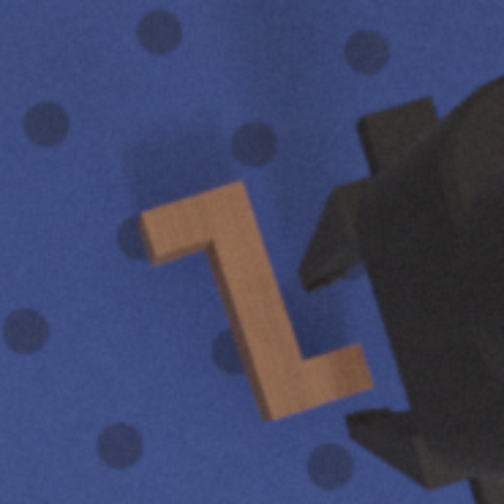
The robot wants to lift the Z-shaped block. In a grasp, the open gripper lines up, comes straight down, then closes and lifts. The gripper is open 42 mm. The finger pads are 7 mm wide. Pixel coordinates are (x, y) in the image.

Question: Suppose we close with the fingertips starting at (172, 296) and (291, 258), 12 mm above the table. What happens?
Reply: It's held firmly, and lifts cleanly.
